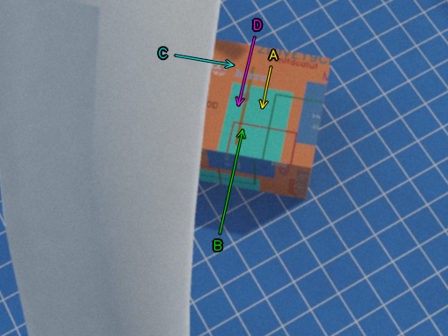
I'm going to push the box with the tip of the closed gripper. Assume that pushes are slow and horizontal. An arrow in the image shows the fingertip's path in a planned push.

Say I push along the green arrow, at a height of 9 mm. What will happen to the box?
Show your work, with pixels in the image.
The push goes from (219, 233) to (242, 130).
In the image, it goes mostly up.
The center of mass is at (256, 120). Projected to the push's height, it's at (256, 133).
The push's line passes left of the center of mass.
Pushing up, left of the center of mass, turns it clockwise.
Answer: It slides, and turns clockwise by about 25° (seen from above).
